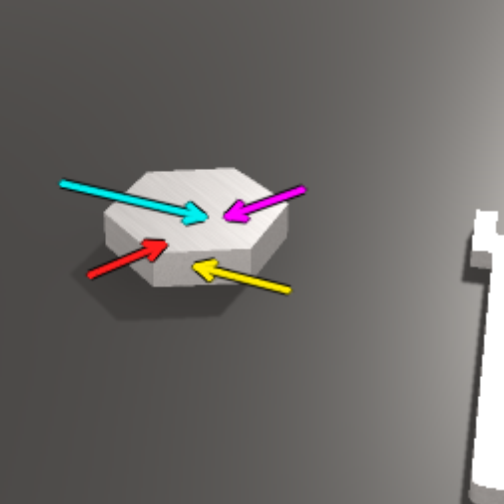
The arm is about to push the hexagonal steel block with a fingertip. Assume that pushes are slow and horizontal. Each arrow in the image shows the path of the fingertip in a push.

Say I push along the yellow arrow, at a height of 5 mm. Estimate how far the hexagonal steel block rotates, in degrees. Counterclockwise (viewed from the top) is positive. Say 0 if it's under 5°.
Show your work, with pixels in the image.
The push goes from (288, 290) to (196, 266).
In the image, it goes mostly left.
The center of mass is at (196, 224). Projected to the push's height, it's at (196, 229).
The push's line passes below the center of mass.
Pushing left, below the center of mass, turns it clockwise.
Answer: -22
